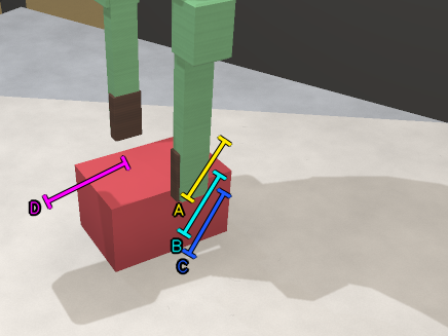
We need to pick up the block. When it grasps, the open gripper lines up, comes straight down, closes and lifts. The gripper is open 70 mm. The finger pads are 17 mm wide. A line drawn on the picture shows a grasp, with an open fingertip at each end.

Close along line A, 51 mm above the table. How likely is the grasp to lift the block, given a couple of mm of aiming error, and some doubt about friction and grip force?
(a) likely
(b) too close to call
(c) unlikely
c
